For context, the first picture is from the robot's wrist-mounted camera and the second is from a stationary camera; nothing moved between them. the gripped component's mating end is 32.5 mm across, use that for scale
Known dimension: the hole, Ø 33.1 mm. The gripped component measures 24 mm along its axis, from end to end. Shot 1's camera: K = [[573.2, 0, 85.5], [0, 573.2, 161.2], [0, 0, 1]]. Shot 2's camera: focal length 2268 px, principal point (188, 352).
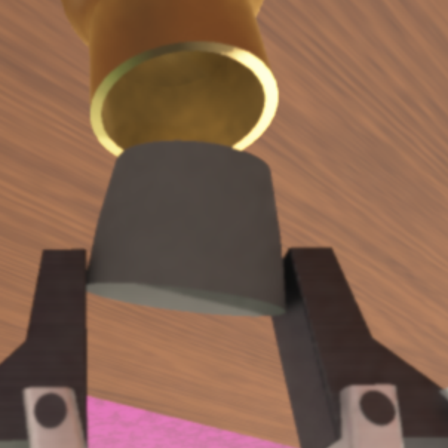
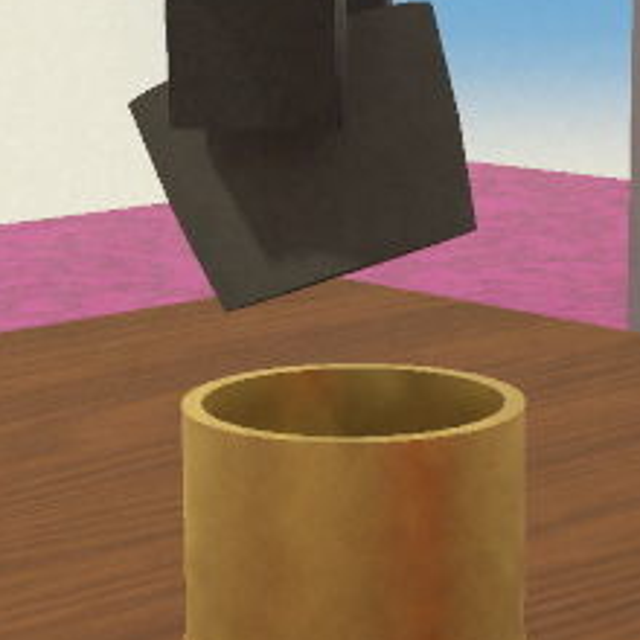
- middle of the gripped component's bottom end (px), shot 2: (350, 271)
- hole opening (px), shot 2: (352, 400)
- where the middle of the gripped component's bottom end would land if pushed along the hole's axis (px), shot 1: (182, 113)
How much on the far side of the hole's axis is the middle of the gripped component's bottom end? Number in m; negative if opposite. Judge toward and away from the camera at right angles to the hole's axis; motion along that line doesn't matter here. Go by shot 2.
-0.0001
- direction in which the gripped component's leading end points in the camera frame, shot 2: [0.31, 0.95, 0.00]
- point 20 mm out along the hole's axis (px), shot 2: (350, 218)
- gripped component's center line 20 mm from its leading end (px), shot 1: (183, 275)
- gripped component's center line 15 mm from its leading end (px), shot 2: (306, 139)
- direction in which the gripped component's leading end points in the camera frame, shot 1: [0.13, -0.94, 0.32]
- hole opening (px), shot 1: (182, 113)
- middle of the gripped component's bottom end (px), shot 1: (191, 169)
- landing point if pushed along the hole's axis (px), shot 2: (351, 400)
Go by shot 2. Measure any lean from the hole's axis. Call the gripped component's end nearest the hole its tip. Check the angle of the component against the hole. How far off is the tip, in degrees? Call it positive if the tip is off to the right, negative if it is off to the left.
+18°
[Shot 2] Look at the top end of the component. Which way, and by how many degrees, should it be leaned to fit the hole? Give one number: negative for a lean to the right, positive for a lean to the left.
-18°
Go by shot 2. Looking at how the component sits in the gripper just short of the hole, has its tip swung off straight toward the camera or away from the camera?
Its tip has swung 11° toward the camera.
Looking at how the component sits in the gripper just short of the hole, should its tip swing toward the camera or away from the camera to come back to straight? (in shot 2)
Its tip should swing 11° away from the camera.
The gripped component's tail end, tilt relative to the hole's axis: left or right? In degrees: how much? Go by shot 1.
left, 12°
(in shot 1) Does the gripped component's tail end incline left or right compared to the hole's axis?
left
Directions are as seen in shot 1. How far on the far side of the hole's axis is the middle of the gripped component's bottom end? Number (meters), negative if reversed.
0.0001
